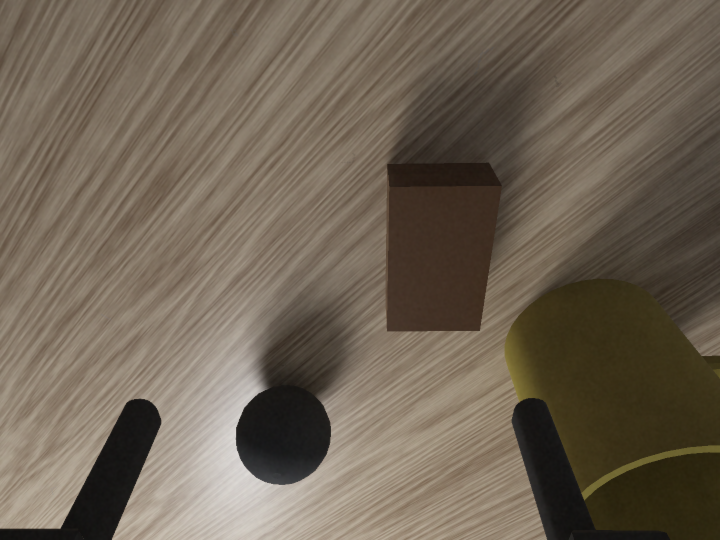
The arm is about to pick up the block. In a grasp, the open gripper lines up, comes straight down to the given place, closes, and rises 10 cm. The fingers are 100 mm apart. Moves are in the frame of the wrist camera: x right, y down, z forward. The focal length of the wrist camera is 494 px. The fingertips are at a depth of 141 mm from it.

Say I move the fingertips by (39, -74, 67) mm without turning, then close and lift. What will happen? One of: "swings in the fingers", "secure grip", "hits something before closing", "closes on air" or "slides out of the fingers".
secure grip

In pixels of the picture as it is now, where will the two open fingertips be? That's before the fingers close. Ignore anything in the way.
(317, 191) and (555, 189)

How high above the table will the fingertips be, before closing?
7 mm

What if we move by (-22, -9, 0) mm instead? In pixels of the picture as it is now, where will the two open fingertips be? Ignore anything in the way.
(84, 381) and (434, 380)
